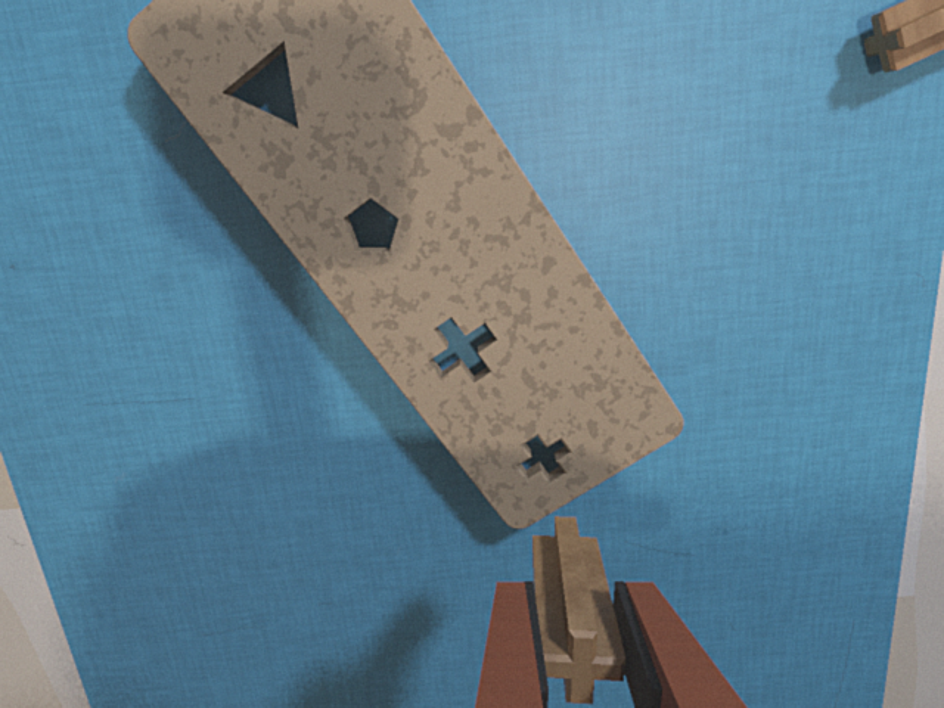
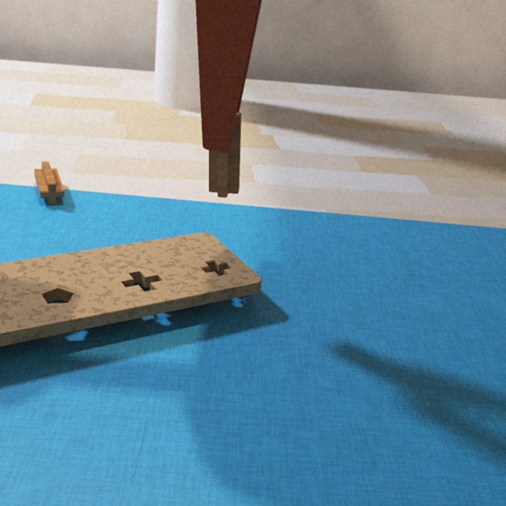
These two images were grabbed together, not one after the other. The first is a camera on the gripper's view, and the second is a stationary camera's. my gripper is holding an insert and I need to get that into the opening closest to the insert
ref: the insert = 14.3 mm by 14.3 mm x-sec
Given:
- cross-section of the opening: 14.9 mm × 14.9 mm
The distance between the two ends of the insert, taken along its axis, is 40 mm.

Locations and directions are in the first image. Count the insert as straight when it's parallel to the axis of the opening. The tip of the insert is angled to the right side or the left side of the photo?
It is angled to the right side.

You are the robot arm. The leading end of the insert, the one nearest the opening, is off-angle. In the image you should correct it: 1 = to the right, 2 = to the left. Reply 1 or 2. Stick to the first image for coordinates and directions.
2

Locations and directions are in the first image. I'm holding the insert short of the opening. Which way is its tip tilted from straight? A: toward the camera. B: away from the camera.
B

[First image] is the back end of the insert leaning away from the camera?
no

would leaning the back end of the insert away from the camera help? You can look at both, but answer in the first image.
yes

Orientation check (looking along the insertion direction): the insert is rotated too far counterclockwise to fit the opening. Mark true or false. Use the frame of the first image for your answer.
False

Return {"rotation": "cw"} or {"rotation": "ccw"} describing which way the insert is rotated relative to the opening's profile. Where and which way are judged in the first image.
{"rotation": "cw"}
